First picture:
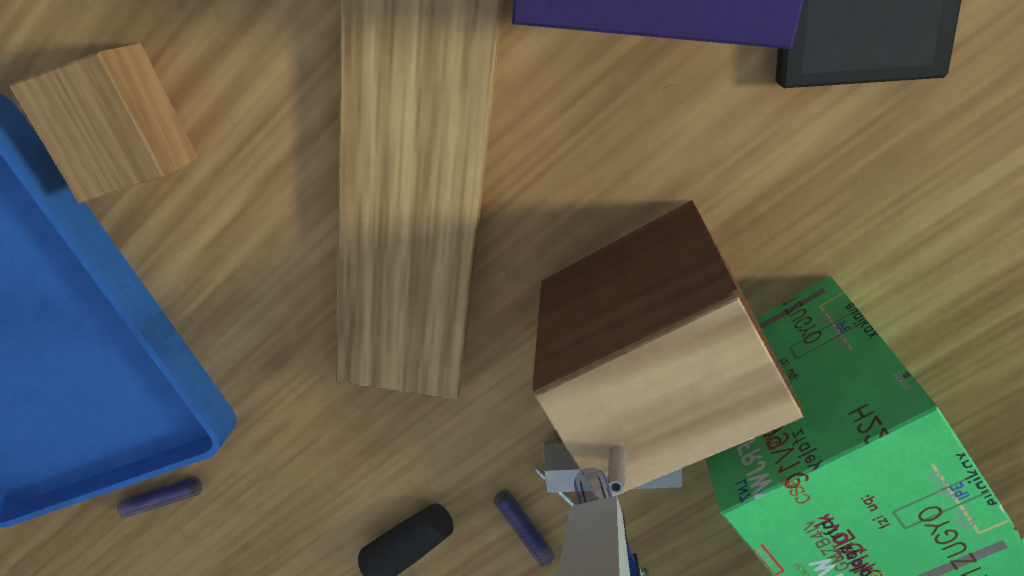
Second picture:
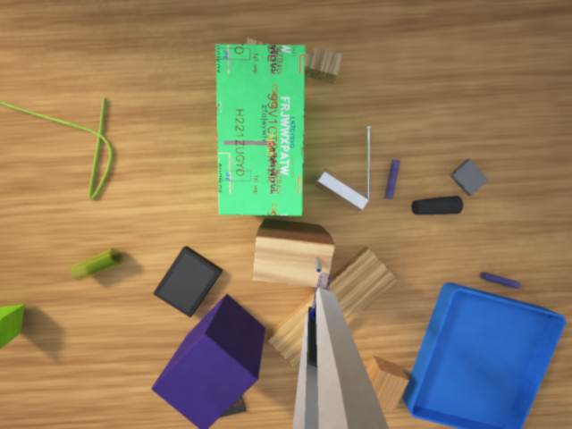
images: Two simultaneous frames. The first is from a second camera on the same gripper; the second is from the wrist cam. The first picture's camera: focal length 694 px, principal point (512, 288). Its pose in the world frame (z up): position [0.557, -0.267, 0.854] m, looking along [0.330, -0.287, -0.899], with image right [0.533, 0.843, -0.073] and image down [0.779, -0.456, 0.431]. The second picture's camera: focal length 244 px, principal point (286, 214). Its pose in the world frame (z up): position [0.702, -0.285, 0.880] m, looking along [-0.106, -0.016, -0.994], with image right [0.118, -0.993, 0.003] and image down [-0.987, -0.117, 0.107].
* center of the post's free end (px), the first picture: (615, 487)
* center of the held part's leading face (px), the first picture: (590, 482)
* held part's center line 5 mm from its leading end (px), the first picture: (593, 492)
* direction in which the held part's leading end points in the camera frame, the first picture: [-0.01, -0.15, 0.99]
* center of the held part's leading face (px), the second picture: (324, 277)
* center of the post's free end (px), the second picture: (318, 270)
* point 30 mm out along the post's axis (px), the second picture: (325, 300)
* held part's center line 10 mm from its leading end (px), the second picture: (323, 286)
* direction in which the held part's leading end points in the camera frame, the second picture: [0.24, -0.28, 0.93]
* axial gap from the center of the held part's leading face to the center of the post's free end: 0.9 mm
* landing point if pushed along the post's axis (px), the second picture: (324, 276)
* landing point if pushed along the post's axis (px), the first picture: (590, 480)
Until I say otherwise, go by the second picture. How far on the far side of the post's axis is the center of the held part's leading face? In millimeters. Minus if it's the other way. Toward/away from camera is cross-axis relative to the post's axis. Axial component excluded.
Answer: 5.1
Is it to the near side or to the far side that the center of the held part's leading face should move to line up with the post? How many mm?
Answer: near side, 5.1 mm
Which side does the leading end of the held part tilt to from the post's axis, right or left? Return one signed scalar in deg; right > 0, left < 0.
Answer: 13
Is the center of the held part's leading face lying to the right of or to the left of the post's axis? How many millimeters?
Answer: right, 2.5 mm
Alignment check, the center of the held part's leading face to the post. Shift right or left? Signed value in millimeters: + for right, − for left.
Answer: -2.5
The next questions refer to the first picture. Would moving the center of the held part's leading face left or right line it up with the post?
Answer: right
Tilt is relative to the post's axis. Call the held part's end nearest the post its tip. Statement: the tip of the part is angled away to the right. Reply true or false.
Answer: false
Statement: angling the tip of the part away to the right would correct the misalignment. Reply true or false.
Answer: true
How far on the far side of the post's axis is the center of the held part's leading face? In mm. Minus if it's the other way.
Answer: -0.9
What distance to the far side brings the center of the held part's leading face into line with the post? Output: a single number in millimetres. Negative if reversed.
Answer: 0.9
